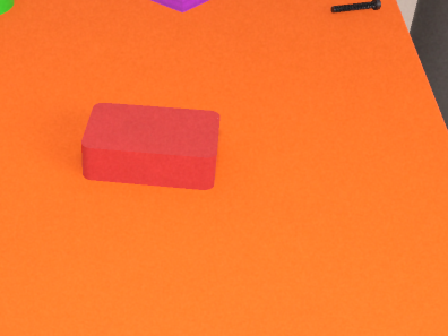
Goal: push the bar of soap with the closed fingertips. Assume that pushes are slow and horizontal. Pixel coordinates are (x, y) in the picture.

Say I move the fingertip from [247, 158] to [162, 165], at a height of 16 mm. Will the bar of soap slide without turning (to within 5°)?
No.
